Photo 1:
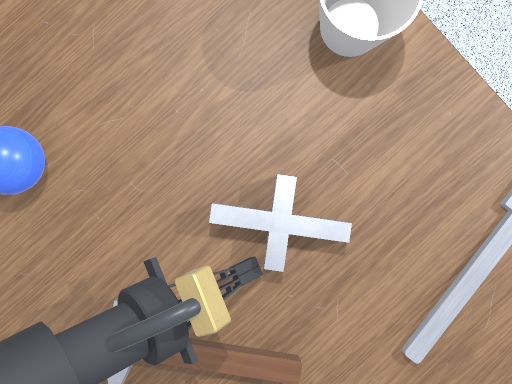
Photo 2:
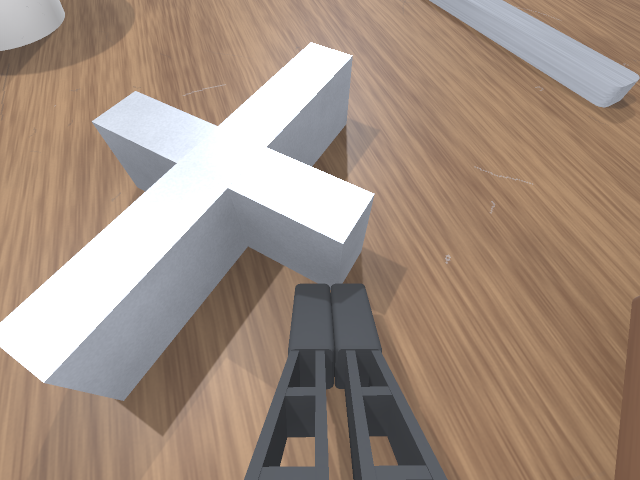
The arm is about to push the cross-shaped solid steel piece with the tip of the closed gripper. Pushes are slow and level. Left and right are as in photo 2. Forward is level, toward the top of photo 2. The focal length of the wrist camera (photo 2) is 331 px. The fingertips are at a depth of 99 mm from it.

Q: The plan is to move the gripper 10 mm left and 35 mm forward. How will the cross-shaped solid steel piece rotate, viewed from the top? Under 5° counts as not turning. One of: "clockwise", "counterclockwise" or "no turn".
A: counterclockwise

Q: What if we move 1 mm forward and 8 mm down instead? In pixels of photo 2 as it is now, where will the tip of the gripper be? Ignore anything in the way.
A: (329, 307)

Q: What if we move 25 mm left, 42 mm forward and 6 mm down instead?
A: (262, 203)

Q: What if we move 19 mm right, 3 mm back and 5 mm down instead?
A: (393, 317)
